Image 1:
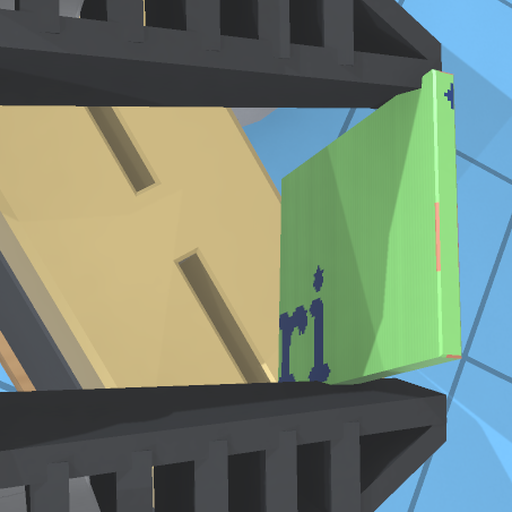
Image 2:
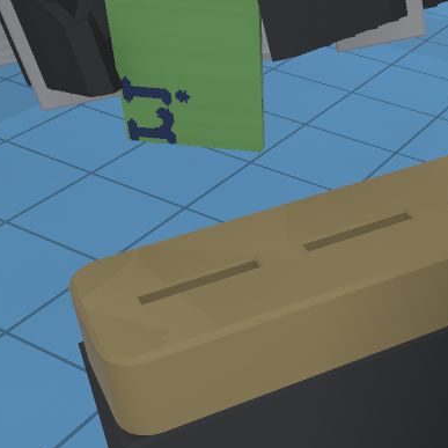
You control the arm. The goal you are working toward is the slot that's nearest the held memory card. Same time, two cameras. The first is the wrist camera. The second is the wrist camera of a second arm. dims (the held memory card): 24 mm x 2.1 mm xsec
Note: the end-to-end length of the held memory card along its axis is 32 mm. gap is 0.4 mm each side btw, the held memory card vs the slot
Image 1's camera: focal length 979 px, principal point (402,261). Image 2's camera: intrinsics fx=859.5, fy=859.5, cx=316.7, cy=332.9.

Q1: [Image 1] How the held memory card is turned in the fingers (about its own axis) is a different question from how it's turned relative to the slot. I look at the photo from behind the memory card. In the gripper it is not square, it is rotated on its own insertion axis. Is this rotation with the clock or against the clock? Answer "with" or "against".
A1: with
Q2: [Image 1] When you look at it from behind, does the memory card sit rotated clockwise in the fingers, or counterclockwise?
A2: clockwise
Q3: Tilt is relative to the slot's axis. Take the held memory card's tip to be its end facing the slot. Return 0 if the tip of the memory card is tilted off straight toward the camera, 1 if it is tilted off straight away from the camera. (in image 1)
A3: 0
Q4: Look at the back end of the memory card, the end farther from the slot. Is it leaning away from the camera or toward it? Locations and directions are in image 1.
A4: Away
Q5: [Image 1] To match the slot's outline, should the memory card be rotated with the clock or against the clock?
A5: against
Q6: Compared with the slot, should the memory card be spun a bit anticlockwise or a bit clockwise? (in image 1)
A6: anticlockwise
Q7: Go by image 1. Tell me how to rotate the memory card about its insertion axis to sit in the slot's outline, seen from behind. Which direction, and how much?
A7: Counterclockwise, 34 degrees
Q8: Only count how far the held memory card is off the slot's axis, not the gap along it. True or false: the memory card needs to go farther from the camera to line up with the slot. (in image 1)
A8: True
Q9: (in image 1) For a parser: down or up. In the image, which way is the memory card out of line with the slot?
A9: up
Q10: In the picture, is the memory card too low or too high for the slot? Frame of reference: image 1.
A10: It's too high in the picture.
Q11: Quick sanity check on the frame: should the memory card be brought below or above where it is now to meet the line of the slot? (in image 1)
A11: Below
